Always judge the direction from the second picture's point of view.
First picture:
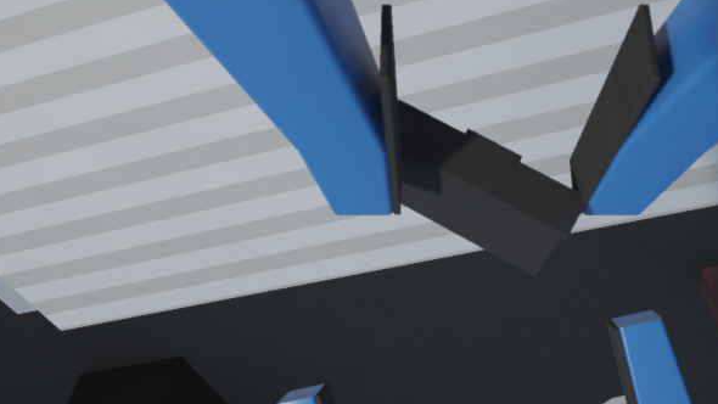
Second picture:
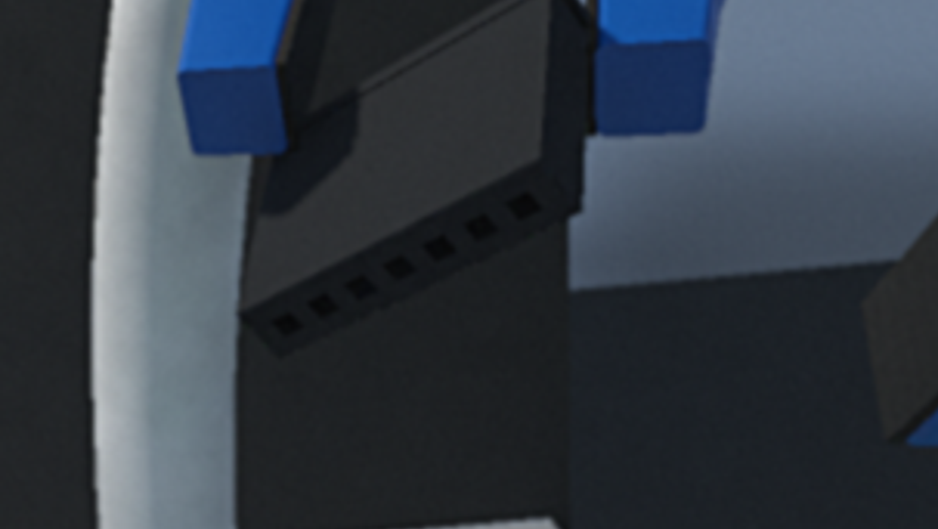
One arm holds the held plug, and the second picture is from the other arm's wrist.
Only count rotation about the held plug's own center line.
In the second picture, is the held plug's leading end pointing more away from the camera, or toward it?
toward

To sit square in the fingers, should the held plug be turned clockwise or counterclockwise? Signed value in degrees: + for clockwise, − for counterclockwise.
+30
